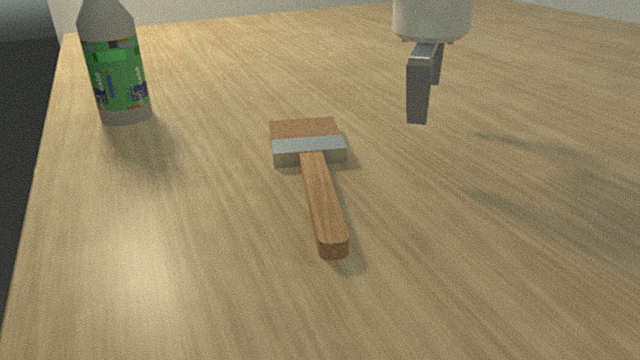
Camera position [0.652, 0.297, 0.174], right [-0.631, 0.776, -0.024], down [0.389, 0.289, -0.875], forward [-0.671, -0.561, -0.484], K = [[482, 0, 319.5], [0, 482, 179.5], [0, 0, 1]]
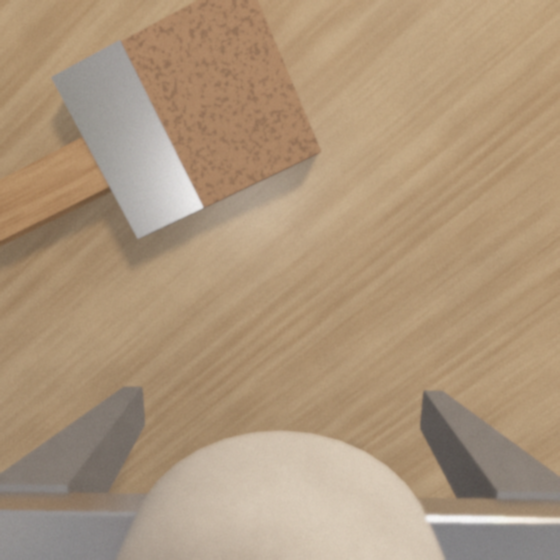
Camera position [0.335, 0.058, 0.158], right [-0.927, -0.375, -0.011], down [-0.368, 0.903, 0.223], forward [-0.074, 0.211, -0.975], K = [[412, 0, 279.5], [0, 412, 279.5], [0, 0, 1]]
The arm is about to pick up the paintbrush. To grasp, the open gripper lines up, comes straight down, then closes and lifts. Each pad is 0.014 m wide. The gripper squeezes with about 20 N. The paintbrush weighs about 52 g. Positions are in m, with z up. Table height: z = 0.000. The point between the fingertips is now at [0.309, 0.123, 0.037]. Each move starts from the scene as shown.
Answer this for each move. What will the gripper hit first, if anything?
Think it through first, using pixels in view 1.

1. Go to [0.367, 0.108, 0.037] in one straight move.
Path of the gripper's tip: [424, 101] to [368, 119]
Height above the table: 0.037 m to 0.037 m
Nothing is in the way.
Answer: Nothing

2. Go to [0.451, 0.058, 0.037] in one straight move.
Path of the gripper's tip: [424, 101] to [240, 140]
Height above the table: 0.037 m to 0.037 m
Nothing is in the way.
Answer: Nothing

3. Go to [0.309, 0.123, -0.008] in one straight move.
Path of the gripper's tip: [424, 101] to [420, 151]
Height above the table: 0.037 m to -0.008 m
After 0.038 m, a finger hits the table at [421, 121].
Answer: The table
